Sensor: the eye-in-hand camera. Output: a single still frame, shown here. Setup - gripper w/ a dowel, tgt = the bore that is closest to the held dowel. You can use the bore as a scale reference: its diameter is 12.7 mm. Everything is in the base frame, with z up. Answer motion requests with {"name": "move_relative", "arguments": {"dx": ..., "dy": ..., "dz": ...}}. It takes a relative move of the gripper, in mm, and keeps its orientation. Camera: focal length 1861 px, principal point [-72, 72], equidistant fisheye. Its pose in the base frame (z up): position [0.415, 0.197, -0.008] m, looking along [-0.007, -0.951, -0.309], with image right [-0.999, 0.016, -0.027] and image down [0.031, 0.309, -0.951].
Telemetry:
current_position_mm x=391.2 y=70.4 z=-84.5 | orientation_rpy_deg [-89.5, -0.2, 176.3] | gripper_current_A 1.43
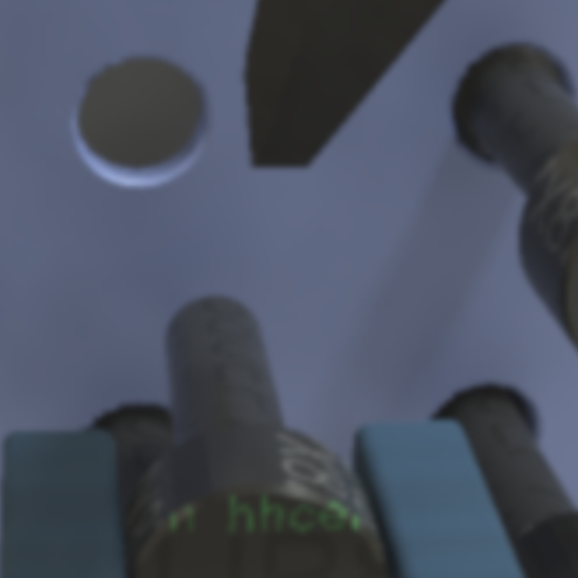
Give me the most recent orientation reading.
[-89.5, -0.2, 176.3]
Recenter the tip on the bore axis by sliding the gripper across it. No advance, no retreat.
{"name": "move_relative", "arguments": {"dx": 6.3, "dy": 0.0, "dz": 20.3}}
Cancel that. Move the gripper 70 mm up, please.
{"name": "move_relative", "arguments": {"dx": 0.0, "dy": 0.0, "dz": 70.0}}
